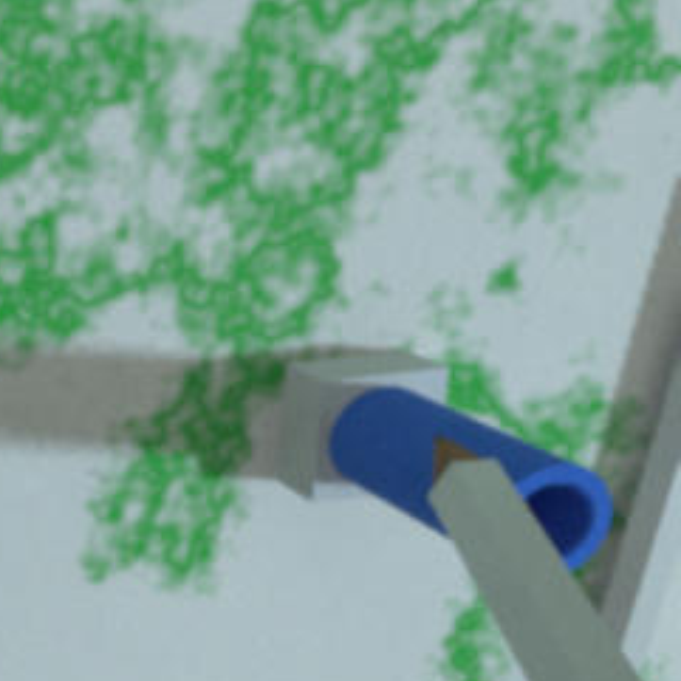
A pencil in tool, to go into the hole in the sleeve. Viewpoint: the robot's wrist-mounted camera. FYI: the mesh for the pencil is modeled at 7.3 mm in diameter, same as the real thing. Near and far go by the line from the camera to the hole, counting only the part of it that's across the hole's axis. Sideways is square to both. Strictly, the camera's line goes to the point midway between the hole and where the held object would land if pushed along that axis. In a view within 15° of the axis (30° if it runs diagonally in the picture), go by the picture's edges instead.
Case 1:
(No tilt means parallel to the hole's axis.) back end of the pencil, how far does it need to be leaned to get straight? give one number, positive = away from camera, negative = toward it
+11°
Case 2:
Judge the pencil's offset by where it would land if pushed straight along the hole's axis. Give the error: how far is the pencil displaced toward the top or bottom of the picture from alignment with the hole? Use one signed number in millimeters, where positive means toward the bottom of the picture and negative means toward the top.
-2.5 mm
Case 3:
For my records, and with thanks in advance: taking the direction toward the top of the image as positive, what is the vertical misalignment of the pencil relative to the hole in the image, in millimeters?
+2.5 mm
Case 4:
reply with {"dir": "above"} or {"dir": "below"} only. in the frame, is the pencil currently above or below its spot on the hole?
{"dir": "above"}
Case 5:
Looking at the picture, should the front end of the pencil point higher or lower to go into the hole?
lower
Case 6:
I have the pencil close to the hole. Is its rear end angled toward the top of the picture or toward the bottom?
Bottom
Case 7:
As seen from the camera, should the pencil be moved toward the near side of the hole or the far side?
far
